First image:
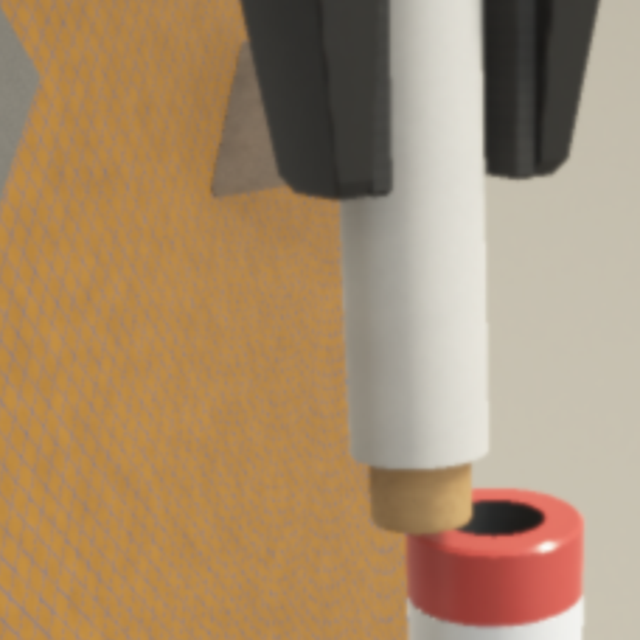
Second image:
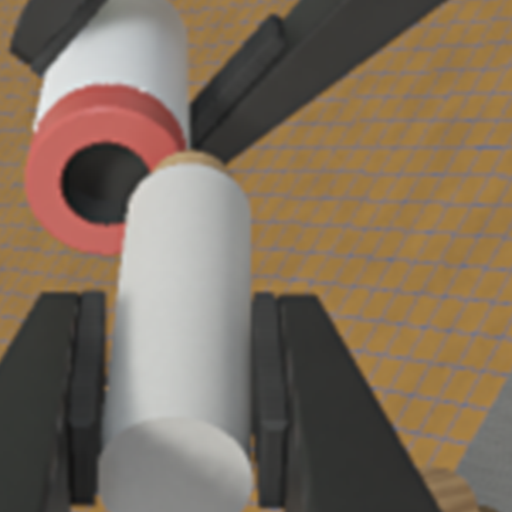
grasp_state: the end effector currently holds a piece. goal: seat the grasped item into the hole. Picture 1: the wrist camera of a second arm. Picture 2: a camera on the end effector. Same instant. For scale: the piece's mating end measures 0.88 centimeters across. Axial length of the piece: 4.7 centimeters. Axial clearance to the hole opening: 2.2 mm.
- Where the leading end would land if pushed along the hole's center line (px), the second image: (191, 180)
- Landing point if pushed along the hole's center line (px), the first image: (422, 542)
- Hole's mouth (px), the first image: (494, 517)
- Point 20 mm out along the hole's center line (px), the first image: (493, 304)
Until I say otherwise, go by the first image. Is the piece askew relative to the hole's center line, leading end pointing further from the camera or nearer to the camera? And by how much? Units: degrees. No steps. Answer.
Nearer, 4°
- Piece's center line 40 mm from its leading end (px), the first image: (407, 53)
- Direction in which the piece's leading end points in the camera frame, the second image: [0.01, -0.49, 0.87]
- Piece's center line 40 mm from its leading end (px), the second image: (177, 423)
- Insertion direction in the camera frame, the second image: [-0.03, -0.44, 0.90]
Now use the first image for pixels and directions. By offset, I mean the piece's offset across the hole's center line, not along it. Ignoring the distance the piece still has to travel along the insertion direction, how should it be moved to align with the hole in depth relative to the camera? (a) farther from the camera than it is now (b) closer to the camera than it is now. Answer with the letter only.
a
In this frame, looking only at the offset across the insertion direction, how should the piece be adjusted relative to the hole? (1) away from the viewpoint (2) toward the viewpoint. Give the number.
1
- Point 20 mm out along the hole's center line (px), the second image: (96, 275)
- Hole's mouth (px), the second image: (106, 184)
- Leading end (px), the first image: (421, 518)
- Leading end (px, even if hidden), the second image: (191, 189)
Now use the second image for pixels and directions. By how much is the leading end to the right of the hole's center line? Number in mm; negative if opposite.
+8.6
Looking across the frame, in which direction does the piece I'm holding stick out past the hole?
To the right.
